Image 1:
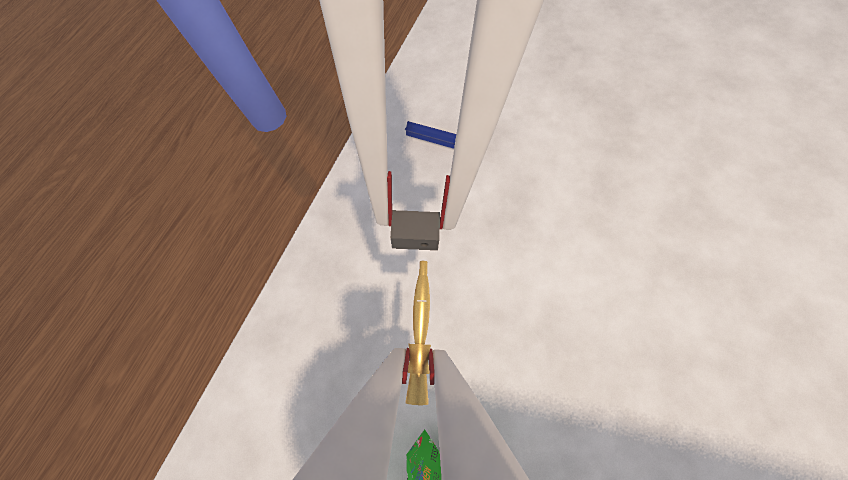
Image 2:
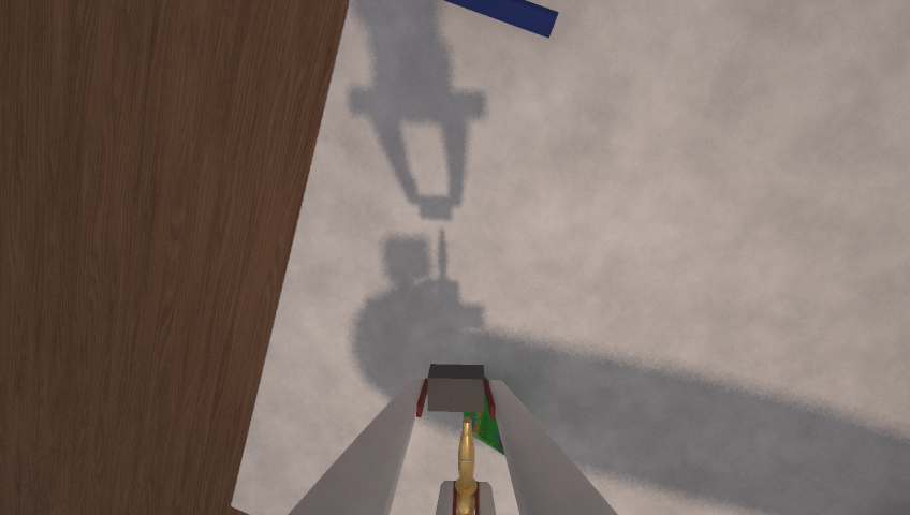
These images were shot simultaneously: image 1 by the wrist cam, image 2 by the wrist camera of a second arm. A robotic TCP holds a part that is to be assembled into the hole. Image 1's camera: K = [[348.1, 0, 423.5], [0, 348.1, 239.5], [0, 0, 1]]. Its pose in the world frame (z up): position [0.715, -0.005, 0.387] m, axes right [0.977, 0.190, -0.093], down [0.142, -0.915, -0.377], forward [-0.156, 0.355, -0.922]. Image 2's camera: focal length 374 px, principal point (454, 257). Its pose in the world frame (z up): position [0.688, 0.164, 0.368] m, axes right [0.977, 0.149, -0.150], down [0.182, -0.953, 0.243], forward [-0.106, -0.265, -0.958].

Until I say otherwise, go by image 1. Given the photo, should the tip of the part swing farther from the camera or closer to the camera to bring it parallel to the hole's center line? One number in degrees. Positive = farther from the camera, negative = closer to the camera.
+9

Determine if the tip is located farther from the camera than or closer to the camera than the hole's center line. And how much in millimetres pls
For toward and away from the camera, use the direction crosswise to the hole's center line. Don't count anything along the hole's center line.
Farther, 1.6 mm

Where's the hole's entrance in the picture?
(424, 244)

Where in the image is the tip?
(423, 261)

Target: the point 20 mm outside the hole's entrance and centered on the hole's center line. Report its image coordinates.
(422, 281)

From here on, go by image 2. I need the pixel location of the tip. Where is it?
(467, 420)

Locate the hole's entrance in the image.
(467, 404)

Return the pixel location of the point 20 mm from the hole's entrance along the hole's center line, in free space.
(466, 444)

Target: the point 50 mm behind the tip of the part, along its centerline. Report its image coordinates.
(465, 499)

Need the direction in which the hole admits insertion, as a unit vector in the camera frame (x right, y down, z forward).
[0.00, -0.98, -0.18]

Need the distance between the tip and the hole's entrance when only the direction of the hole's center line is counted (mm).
8.7 mm

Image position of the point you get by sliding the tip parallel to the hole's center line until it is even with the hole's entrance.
(467, 402)

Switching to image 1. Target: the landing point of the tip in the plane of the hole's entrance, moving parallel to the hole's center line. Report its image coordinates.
(424, 246)
